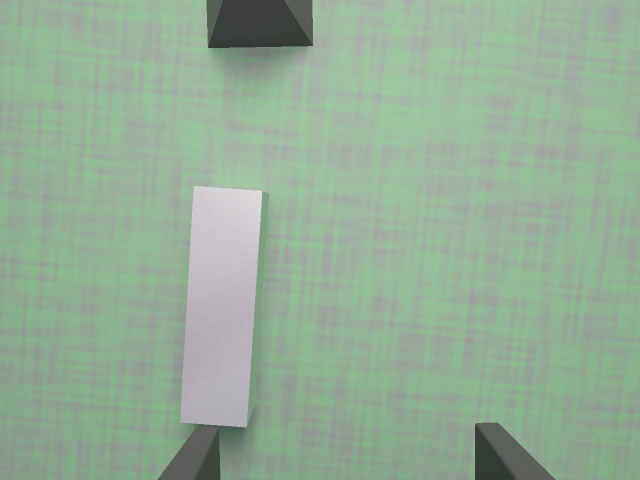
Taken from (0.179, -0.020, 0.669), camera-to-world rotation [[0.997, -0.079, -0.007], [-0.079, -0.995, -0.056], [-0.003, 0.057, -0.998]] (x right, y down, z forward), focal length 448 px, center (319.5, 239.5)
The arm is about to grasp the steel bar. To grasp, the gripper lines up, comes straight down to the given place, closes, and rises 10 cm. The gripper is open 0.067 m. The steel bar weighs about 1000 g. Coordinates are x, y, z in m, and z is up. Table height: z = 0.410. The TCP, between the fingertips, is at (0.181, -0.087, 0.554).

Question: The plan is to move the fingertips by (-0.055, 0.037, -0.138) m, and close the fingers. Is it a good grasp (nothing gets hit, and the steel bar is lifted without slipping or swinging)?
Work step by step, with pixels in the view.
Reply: Open fingertips: (172, 276) and (290, 274)
Their height above the table: 0.006 m
Way in: clear.
The fingers overlap it by 0.023 m from their tips.
Width at the pads: 0.036 m
Once gripped, the pads press on it about 5° from head-on.
Weight: about 1000 g
Center of mass: (226, 302), 0.014 m horizontally from the middle of where it's gripped
The pads can hold that.
Answer: Yes
